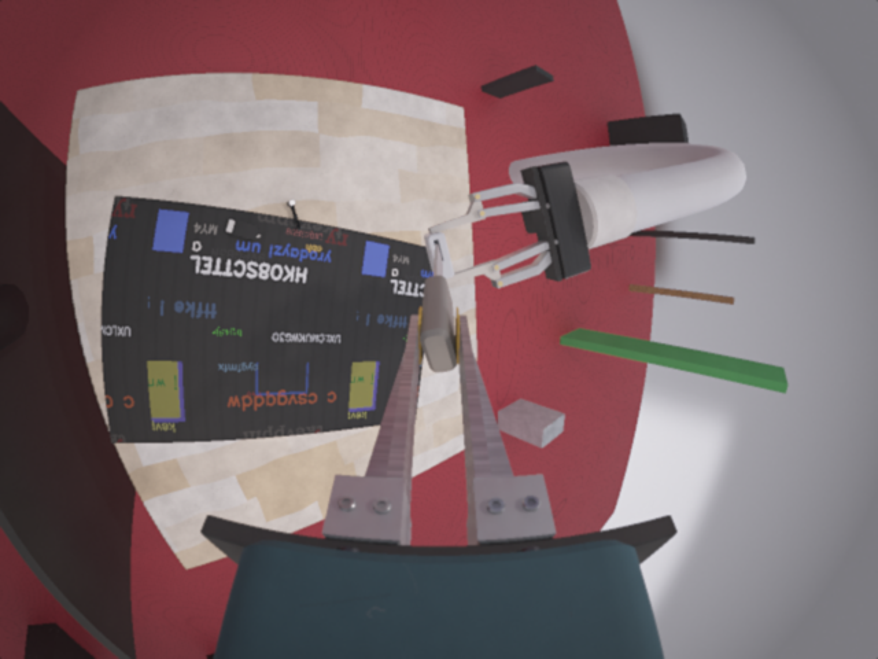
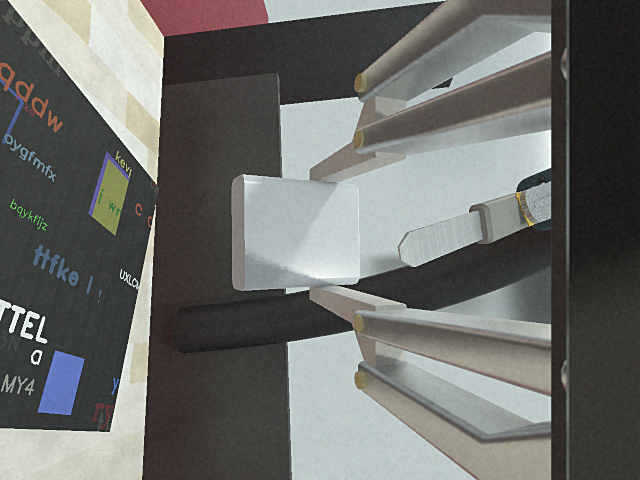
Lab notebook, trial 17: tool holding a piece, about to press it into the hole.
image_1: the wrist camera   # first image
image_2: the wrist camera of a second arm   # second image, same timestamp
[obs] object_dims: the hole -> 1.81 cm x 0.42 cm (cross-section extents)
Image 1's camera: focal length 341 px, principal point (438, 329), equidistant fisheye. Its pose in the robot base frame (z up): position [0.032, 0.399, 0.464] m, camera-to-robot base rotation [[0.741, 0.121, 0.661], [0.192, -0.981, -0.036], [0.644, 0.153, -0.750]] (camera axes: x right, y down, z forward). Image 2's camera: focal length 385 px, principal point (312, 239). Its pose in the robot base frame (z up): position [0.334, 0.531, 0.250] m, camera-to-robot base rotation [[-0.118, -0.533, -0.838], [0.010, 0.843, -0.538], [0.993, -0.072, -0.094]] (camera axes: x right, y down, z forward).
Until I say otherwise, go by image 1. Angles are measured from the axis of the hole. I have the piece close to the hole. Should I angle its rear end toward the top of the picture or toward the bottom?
Top
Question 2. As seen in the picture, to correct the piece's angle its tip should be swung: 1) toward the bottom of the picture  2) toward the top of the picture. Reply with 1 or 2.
1
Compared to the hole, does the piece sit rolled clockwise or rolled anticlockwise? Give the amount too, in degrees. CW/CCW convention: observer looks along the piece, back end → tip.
1° anticlockwise
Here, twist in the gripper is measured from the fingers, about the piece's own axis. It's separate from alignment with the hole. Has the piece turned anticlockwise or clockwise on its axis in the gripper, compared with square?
anticlockwise
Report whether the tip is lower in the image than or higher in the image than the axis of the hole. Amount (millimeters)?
2.0 mm higher
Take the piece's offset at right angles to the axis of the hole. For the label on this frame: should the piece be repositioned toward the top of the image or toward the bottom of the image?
Bottom
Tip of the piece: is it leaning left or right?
Right.
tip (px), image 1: (438, 250)
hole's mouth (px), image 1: (438, 250)
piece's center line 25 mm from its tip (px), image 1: (438, 263)
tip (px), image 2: (399, 253)
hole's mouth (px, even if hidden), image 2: (349, 247)
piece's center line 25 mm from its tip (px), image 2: (432, 241)
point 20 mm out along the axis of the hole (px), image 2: (389, 247)
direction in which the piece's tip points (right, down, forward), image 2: [-0.76, 0.21, -0.61]
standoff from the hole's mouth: 27.6 mm
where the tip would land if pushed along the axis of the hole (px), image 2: (346, 254)
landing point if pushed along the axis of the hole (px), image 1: (435, 248)
